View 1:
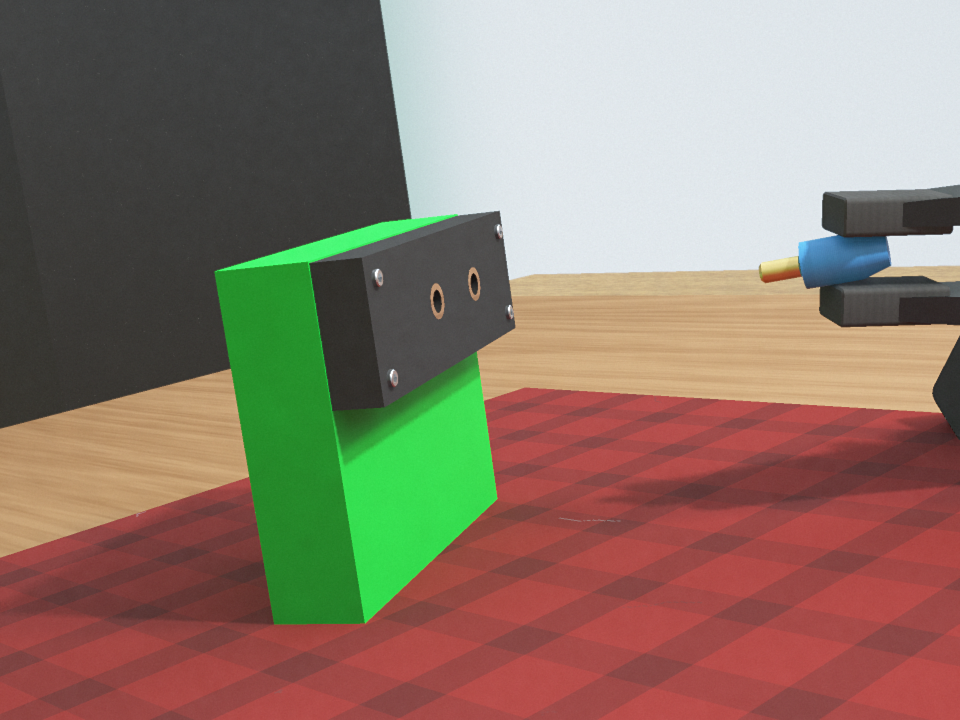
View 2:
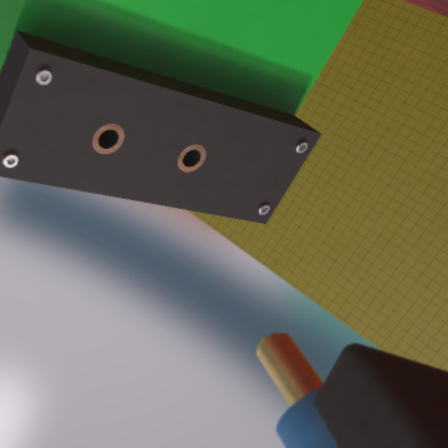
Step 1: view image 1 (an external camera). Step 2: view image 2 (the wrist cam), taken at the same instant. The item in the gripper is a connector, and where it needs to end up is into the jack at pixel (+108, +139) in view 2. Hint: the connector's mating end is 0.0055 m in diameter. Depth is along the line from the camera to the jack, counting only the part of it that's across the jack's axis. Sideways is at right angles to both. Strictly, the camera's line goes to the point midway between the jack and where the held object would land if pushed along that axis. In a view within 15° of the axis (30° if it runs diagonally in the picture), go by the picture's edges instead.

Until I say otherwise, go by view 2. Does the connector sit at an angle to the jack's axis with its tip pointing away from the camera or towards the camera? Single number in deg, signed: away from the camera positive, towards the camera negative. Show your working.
If it were straight, the connector would be seen about 61° from end-on
It's seen about 64° from end-on
Its tail end leans 64 - 61 = 3° away from the camera, so its tip points towards the camera
So: -3
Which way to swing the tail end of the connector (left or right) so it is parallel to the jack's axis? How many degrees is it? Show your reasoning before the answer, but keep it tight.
Tip at (270, 340)
10 mm back along its center line: (313, 403)
If it were straight, that would be at (317, 399)
The difference has a component of 5.8 px left
At about 7.68 px/mm, that's 5.8 / 7.68 = 0.8 mm
Its tail end leans asin(0.8 / 10) = 5° that way, so its tip points right
So: right, 5°
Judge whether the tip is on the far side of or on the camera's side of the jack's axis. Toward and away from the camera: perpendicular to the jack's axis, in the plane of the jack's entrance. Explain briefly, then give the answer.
View 2: tip at (270, 340), jack at (108, 139)
View 1: tip at (760, 273), jack at (474, 284)
Let g be the gap along the axis, d the offset away from view 2's camera, and s the offset to the right in view 2
s ≈ 0.1 mm
In view 2 it looks 37.4 mm out along the axis: 0.61 g + 0.8 d = 37.4
In view 1 it looks 73.4 mm out along the axis: 0.94 g - 0.31 d - 0.15 s = 73.4
Solving: g = 74.7 mm, d = -10.2 mm
So: camera's side
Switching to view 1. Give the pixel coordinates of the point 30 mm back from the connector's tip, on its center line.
(879, 251)
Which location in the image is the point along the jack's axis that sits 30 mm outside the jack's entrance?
(581, 273)
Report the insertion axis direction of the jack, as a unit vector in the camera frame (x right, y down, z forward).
[-0.94, 0.07, 0.34]
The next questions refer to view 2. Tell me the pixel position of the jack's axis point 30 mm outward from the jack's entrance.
(160, 203)
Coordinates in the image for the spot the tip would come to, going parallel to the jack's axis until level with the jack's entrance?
(89, 114)
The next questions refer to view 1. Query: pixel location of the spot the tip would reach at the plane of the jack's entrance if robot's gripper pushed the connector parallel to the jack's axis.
(486, 298)
